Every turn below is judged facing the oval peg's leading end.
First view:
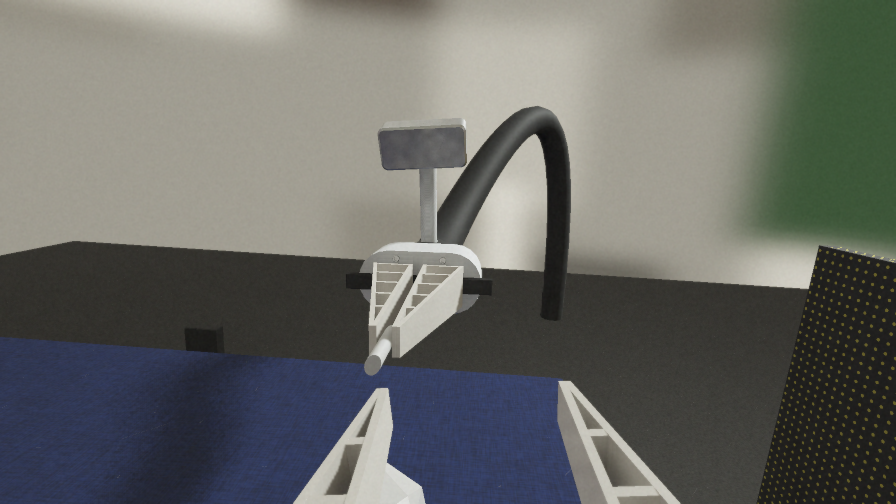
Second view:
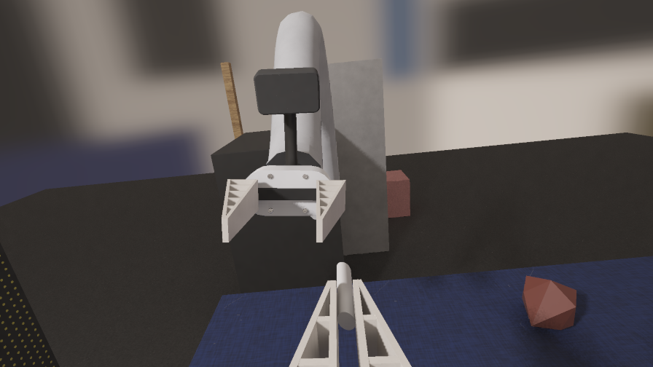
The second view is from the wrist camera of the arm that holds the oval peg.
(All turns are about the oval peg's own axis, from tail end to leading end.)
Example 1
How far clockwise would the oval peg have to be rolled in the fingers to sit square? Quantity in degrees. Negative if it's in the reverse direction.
-23
